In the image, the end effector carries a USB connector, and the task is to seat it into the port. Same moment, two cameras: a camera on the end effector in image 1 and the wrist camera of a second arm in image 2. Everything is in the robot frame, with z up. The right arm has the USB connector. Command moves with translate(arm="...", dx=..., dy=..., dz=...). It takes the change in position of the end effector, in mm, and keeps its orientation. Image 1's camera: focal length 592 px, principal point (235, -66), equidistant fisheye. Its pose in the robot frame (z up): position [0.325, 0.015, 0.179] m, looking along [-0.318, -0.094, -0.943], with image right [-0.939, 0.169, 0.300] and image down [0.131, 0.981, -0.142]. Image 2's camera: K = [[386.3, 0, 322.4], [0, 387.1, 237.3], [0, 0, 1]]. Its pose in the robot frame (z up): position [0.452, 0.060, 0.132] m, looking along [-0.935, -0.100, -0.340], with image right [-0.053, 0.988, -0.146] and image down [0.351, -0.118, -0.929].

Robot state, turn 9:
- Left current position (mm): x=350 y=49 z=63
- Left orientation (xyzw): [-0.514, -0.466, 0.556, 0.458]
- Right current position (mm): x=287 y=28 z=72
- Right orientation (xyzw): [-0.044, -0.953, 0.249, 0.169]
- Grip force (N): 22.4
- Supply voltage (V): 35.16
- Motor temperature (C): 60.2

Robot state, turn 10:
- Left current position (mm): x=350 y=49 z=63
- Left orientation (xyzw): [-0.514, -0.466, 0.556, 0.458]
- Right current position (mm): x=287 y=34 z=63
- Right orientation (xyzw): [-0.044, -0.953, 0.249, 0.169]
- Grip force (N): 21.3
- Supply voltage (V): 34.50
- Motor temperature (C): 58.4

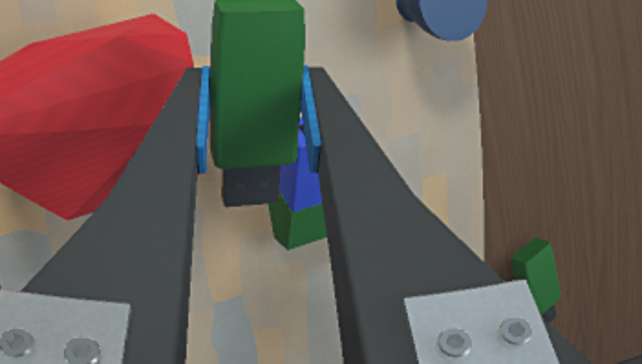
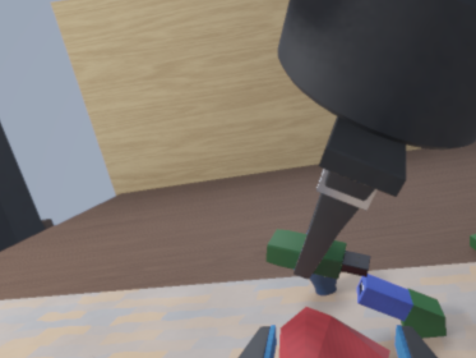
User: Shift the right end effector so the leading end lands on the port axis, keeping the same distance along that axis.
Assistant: translate(arm="right", dx=-32, dy=-13, dz=-22)
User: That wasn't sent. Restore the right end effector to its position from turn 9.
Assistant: translate(arm="right", dx=0, dy=-6, dz=9)
